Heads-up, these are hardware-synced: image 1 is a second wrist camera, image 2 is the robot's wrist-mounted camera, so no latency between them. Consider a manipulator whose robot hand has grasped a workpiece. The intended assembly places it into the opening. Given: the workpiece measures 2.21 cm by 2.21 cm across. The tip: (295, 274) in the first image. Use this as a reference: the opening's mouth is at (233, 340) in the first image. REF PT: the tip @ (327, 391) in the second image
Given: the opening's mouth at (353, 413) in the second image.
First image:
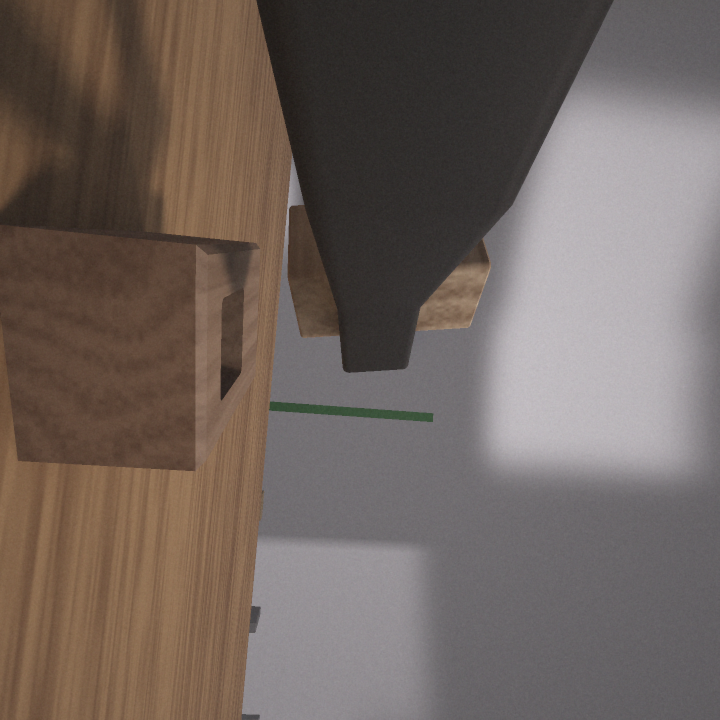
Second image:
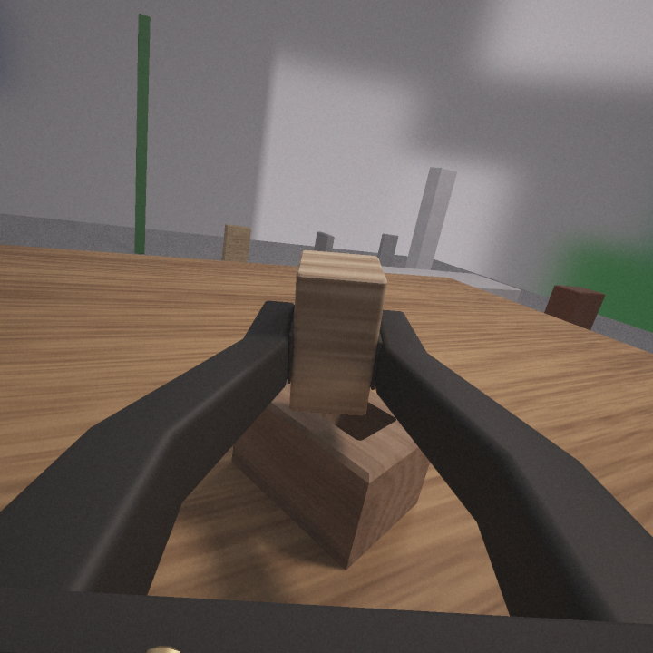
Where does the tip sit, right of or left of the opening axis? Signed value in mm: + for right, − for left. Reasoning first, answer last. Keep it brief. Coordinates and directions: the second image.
Tip at (327, 391), opening at (353, 413)
Gap along the axis ≈ 13.6 mm
Pushed straight in, it lands at (320, 428)
Its miss has a component of 29.5 px left
Scale that way ≈ 2.99 px/mm
Offset = 29.5 / 2.99 = 9.9 mm
Answer: -9.9
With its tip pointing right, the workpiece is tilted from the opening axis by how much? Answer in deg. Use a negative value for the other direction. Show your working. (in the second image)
Tip at (327, 391)
30 mm back along its center line: (337, 302)
If it were straight, that would be at (346, 298)
The difference has a component of 7.8 px left
At about 3.57 px/mm, that's 7.8 / 3.57 = 2.2 mm
Its tail end leans asin(2.2 / 30) = 4° that way, so its tip points right
Answer: +4
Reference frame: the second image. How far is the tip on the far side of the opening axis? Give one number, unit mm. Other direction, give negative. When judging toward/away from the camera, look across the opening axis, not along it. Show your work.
The second image: tip at (327, 391), opening at (353, 413)
The first image: tip at (295, 274), opening at (233, 340)
Let g be the gap along the axis, d the offset away from the second image's camera, and s the offset to the right in the second image
s ≈ -9.9 mm
In the second image it looks 4.6 mm out along the axis: 0.86 g + 0.51 d + 0.02 s = 4.6
In the first image it looks -16.5 mm across the axis (down is positive): 0.67 d + 0.74 s = -16.5
Solving: g = 13.7 mm, d = -13.7 mm
Answer: -13.7
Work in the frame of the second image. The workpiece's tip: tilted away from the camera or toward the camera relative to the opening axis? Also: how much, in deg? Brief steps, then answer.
If it were straight, the workpiece would be seen about 62° from end-on
It's seen about 54° from end-on
Its tail end leans 62 - 54 = 8° toward the camera, so its tip points away from the camera
Answer: away, 8°
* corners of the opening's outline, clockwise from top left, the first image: (221, 298), (244, 287), (241, 372), (220, 402)
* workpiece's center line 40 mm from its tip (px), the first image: (466, 264)
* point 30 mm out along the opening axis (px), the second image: (372, 334)
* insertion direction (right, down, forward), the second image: [-0.18, 0.93, 0.33]
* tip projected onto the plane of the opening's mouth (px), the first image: (235, 268)
